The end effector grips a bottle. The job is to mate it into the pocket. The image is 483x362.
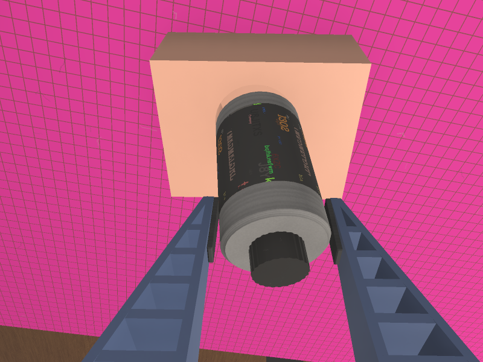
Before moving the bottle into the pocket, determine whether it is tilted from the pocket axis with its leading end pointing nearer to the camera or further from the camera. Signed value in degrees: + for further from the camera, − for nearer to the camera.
-10
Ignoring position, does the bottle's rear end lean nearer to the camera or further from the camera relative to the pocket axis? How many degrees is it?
10° further
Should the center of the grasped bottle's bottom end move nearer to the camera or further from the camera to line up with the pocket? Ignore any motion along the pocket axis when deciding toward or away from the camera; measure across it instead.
further
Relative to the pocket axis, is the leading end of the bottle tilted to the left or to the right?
left
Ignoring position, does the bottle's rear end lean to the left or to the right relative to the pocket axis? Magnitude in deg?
6° right
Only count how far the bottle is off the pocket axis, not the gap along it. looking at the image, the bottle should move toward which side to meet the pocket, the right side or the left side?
the left side
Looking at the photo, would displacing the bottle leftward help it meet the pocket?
Yes
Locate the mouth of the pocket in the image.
(255, 123)
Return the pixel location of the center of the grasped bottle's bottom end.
(257, 125)
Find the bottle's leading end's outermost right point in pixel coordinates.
(294, 122)
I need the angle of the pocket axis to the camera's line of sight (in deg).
29
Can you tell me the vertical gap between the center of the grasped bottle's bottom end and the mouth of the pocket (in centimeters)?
1.2
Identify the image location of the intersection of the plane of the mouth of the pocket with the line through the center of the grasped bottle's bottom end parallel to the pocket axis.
(257, 115)
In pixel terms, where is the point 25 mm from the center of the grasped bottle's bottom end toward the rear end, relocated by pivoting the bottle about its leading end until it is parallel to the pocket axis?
(257, 148)
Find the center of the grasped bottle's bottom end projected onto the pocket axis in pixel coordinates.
(255, 133)
